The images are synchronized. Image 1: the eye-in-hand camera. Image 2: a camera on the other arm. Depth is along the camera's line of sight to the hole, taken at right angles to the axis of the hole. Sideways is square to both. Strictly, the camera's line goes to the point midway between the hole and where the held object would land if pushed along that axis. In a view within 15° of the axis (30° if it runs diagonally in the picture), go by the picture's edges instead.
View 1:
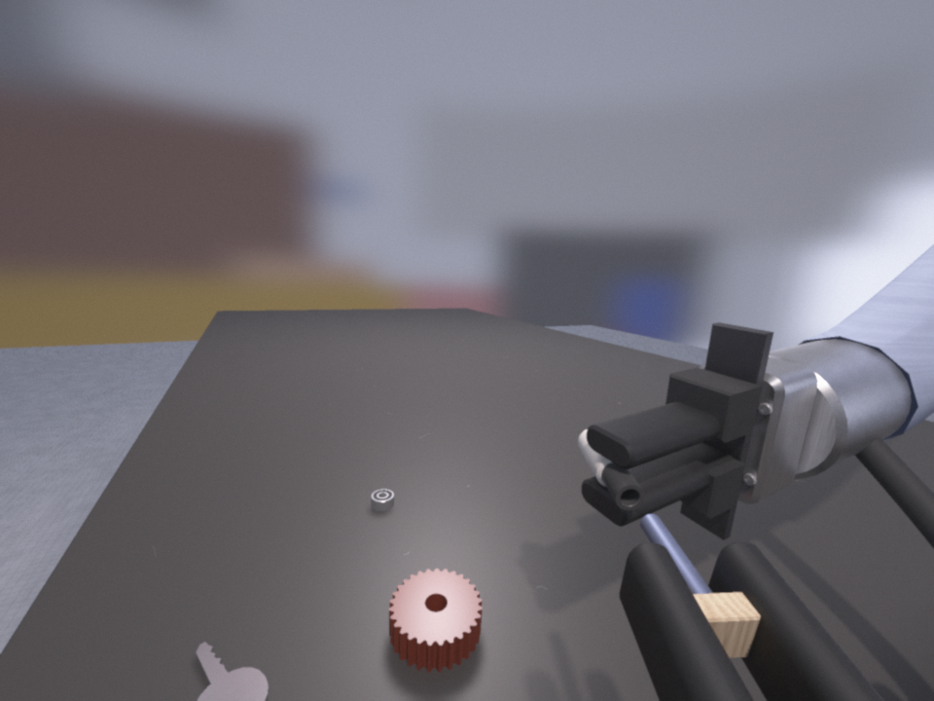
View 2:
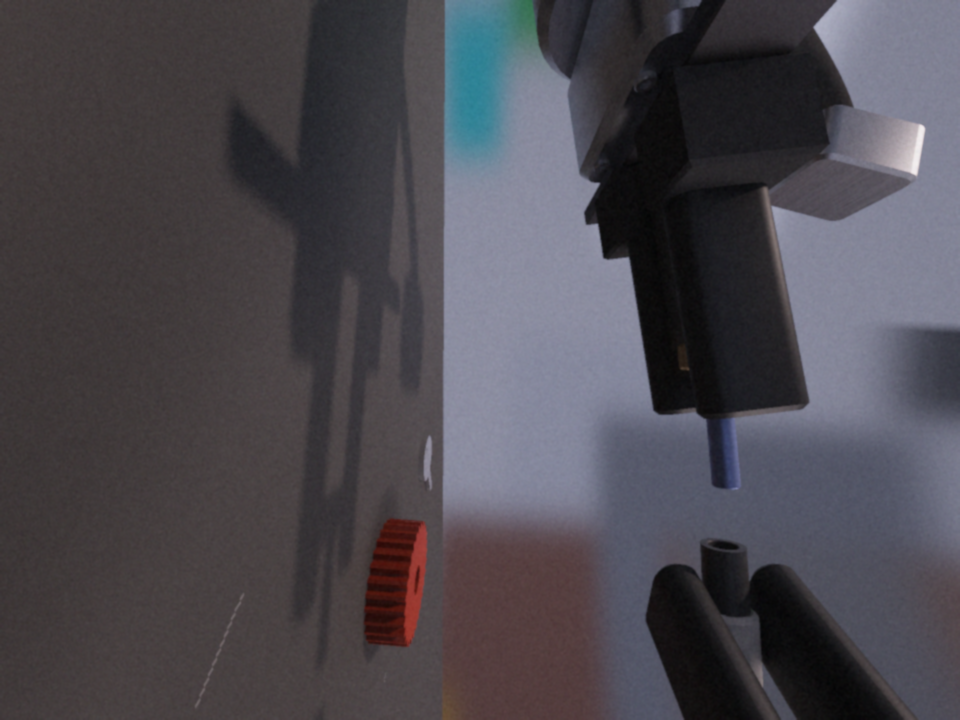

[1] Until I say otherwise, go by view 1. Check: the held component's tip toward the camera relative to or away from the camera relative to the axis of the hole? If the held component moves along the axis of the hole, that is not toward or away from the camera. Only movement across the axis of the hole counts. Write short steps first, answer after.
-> View 1: leading end at (649, 521), hole at (630, 497)
View 2: leading end at (726, 486), hole at (722, 544)
Let g be the gap along the axis, d the offset away from view 1's camera, and s the offset to the right in view 1
s ≈ 0.9 mm
In view 1 it looks 8.3 mm out along the axis: 0.66 g + 0.75 d = 8.3
In view 2 it looks 13.7 mm out along the axis: 0.96 g - 0.26 d - 0.12 s = 13.7
Solving: g = 14.0 mm, d = -1.3 mm
=> toward

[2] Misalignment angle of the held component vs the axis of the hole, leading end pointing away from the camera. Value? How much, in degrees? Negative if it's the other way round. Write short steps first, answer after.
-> If it were straight, the held component would be seen about 44° from end-on
It's seen about 48° from end-on
Its rear end leans 48 - 44 = 4° away from the camera, so its leading end points toward the camera
=> -4
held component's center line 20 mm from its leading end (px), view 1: (686, 576)
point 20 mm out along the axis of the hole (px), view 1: (657, 539)
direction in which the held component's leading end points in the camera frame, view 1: [-0.05, -0.32, 0.95]
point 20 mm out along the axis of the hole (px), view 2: (718, 462)
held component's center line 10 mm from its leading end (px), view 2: (722, 446)
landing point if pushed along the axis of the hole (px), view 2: (729, 544)
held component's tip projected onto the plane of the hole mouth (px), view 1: (630, 493)
